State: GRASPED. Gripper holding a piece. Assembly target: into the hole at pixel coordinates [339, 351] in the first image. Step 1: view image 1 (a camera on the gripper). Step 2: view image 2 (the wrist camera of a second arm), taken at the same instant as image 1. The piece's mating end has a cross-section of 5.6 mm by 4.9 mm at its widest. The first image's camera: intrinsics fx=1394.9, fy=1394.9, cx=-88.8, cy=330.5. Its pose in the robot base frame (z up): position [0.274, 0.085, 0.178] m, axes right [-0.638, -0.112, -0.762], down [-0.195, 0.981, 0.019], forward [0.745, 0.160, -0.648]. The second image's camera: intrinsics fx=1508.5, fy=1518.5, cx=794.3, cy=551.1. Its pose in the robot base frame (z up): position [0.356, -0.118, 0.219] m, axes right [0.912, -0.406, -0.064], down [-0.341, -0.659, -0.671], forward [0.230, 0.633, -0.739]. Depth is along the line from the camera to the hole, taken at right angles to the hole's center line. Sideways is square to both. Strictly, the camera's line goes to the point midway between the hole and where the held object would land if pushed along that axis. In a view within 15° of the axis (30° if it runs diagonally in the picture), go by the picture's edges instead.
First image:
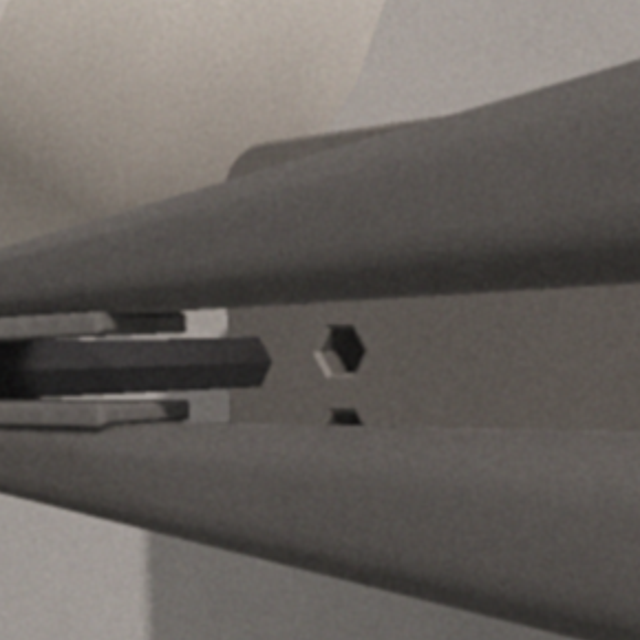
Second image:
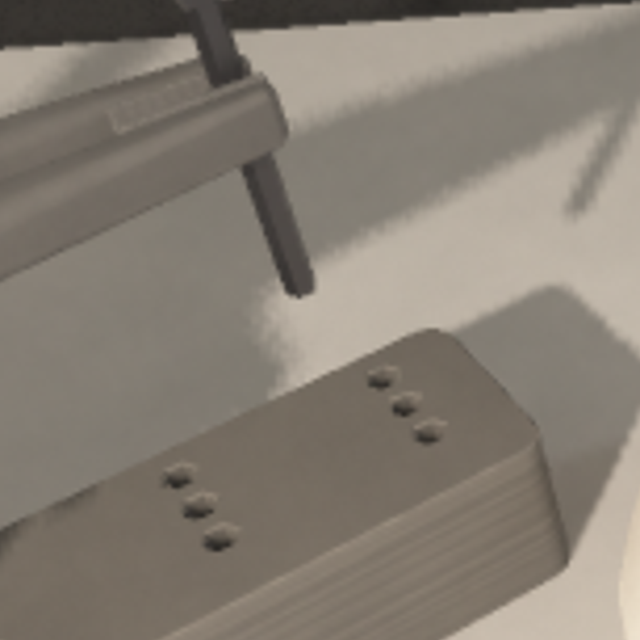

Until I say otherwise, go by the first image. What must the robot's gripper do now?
Shift the piece 0.6 mm up in the image and 10.4 mm away from the camera. Then push it straight in.
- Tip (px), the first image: (250, 362)
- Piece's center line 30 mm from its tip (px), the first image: (27, 369)
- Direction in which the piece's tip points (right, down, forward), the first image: [0.77, -0.01, 0.63]
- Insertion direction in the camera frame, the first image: [0.76, -0.02, 0.65]
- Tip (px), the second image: (301, 289)
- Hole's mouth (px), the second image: (405, 403)
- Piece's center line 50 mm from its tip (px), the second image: (204, 10)
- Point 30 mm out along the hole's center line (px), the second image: (361, 273)
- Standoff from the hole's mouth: 31.8 mm
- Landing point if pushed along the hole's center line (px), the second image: (354, 428)
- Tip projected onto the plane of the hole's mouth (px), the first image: (422, 352)
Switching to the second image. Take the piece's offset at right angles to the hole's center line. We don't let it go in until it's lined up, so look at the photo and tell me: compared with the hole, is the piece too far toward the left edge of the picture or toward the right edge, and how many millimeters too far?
Toward the left edge, 10.2 mm
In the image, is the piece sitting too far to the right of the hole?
No
